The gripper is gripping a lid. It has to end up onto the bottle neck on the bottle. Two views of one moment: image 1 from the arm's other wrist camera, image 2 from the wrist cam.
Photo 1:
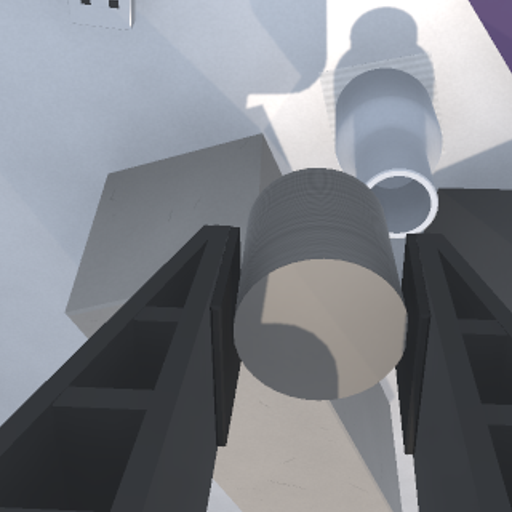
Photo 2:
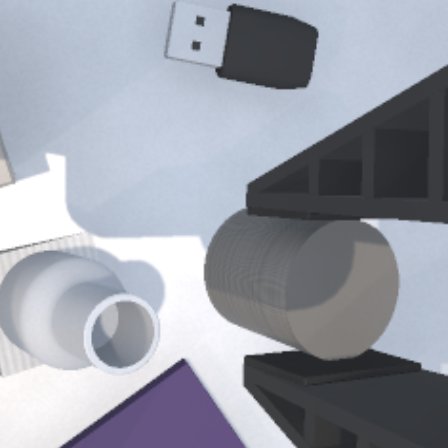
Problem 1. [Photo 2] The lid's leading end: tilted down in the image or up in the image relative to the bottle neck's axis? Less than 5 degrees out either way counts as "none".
none
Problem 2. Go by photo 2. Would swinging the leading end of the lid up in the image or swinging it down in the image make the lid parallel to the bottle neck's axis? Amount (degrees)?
2 degrees down
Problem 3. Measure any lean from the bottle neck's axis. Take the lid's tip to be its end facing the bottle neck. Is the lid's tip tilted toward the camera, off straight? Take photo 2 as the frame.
Yes.
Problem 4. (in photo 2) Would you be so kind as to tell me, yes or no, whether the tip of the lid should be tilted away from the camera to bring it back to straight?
Yes
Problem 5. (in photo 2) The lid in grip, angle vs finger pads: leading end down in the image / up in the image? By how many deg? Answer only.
3 degrees up
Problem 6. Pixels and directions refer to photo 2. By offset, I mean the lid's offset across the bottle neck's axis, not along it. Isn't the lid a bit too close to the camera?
No
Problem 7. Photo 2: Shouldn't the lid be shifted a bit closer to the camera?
Yes
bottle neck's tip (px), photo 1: [397, 205]
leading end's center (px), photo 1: [316, 229]
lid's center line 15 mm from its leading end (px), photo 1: [319, 298]
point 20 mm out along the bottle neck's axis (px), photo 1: [408, 274]
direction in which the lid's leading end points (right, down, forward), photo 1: [-0.02, -0.39, 0.92]
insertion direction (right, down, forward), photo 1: [0.03, -0.41, 0.91]
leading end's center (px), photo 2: [257, 266]
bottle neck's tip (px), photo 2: [123, 334]
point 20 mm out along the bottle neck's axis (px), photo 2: [175, 356]
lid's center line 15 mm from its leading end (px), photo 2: [317, 282]
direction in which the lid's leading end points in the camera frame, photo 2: [-0.52, -0.07, 0.85]
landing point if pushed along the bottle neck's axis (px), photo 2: [181, 252]
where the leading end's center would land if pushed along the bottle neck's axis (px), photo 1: [320, 146]
